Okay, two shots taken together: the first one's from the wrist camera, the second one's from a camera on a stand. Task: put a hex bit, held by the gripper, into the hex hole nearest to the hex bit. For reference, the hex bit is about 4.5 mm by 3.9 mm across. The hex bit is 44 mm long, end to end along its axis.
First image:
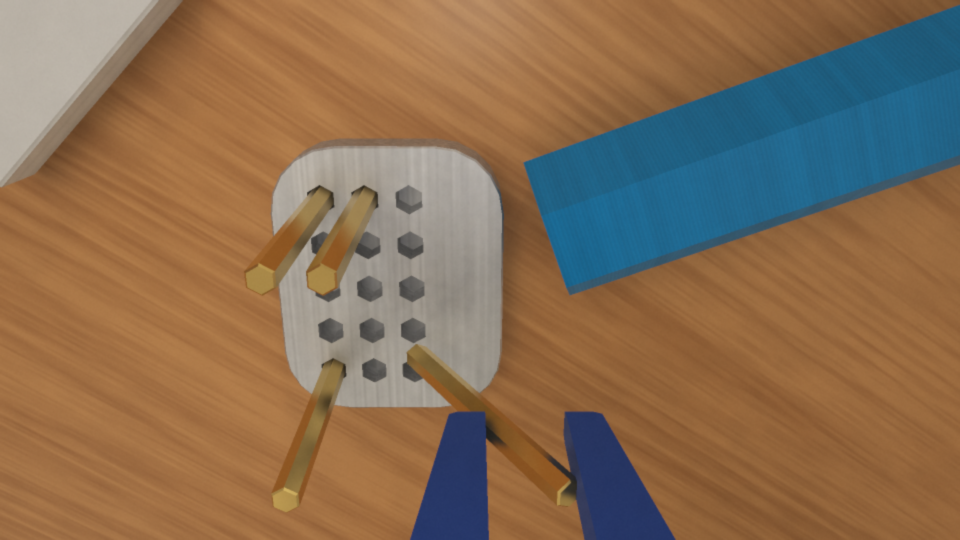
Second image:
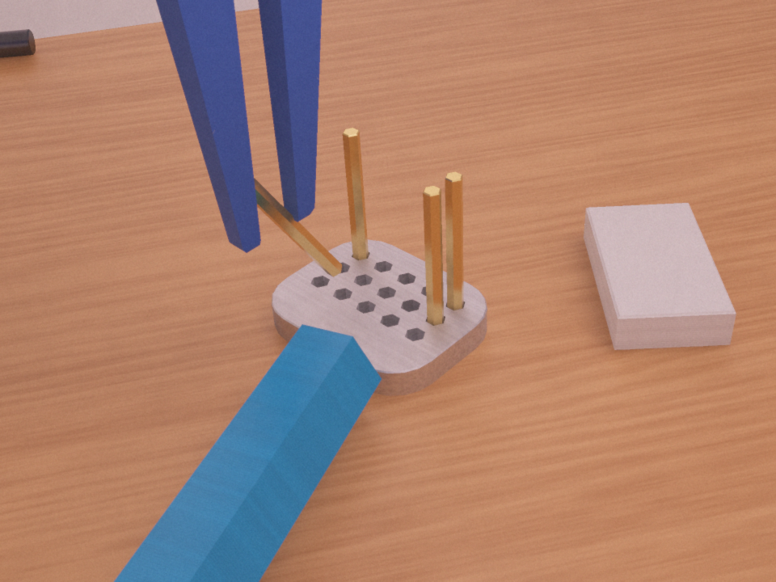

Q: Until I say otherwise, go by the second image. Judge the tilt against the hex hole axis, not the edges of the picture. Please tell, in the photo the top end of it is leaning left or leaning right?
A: left
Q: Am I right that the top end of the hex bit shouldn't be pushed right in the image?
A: No
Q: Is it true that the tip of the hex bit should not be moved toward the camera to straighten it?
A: No
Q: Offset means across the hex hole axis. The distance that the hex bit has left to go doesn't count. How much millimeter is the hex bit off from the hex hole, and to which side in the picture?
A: 1.3 mm to the left
